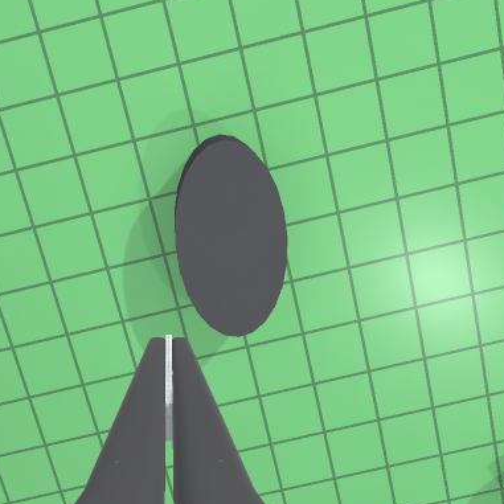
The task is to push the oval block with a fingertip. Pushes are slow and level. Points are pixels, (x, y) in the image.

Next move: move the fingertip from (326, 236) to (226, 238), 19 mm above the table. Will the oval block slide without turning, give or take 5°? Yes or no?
Yes

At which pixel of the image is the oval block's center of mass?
(229, 235)

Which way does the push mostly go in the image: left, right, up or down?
left
